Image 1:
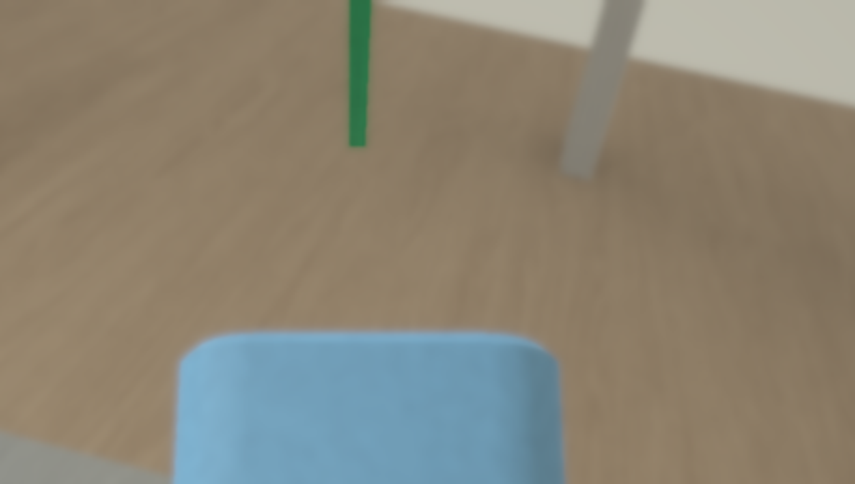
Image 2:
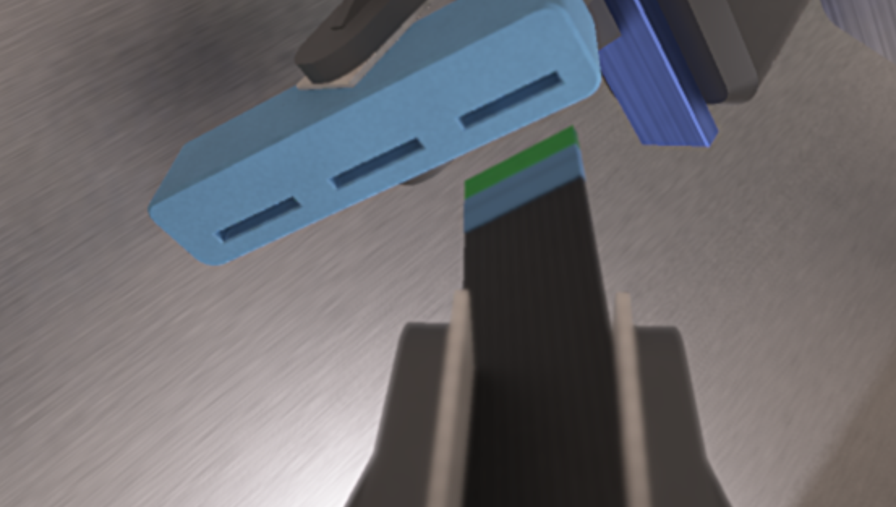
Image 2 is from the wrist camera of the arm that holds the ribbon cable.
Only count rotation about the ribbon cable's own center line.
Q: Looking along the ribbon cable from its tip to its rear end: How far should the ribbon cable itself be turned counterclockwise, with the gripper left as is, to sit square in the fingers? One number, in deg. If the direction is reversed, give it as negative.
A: +30
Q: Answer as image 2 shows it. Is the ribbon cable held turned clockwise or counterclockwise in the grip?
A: Counterclockwise
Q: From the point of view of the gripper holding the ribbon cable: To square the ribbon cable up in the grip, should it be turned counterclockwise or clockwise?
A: Clockwise
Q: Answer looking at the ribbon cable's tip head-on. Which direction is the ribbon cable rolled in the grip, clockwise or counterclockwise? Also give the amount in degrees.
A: 30° clockwise
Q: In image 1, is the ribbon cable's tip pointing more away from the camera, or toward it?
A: Toward
